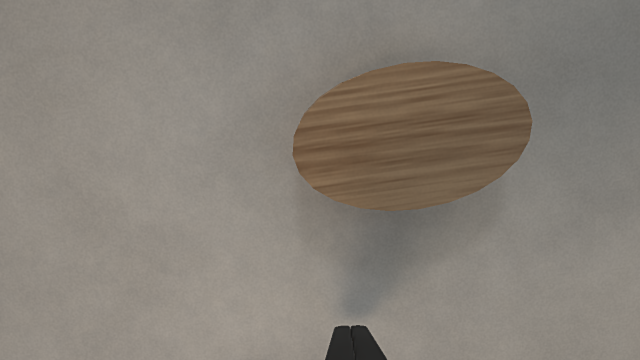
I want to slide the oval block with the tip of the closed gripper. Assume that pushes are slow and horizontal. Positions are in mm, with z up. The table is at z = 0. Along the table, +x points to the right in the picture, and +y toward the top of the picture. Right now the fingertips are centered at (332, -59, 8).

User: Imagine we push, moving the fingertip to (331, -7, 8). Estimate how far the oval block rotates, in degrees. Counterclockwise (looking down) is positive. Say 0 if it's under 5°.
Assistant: -20
